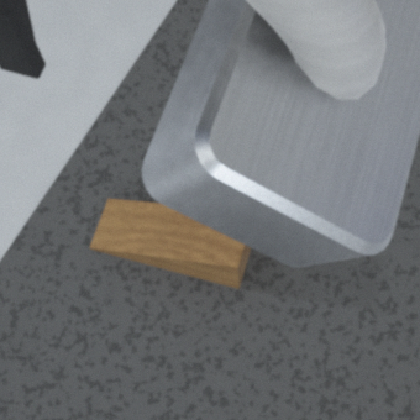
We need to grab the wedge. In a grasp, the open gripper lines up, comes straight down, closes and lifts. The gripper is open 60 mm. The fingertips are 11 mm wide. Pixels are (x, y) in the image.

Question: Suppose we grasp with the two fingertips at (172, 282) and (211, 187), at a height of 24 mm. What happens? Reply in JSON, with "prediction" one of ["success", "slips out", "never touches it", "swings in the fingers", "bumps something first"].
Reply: {"prediction": "success"}
